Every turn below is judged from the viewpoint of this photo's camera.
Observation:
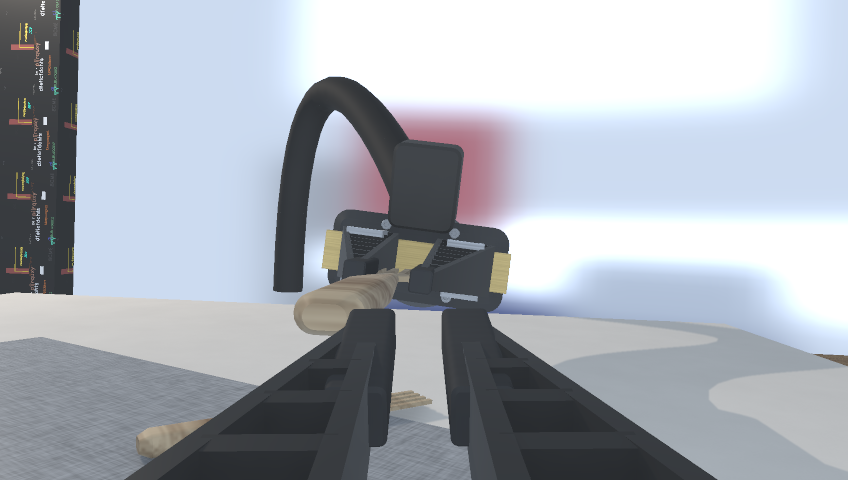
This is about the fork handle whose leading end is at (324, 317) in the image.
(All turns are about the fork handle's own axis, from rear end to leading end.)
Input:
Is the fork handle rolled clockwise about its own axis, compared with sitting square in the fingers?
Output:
no

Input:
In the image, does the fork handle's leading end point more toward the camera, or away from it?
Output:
toward
